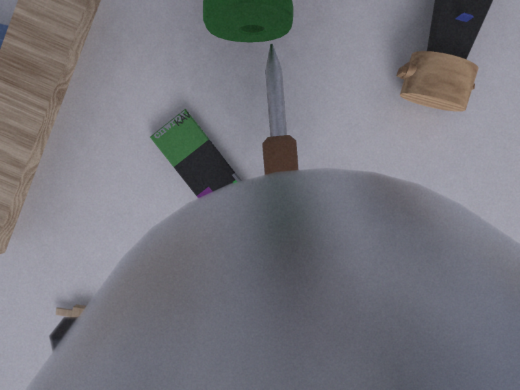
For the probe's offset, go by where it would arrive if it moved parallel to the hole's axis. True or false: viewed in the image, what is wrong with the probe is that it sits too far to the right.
True
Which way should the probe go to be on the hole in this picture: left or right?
left
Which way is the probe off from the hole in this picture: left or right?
right
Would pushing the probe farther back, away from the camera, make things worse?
Yes
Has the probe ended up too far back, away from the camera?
Yes
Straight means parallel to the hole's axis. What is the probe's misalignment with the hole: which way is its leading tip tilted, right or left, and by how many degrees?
Left, 4.8 degrees
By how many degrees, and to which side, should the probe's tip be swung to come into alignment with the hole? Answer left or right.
4.8 degrees, right
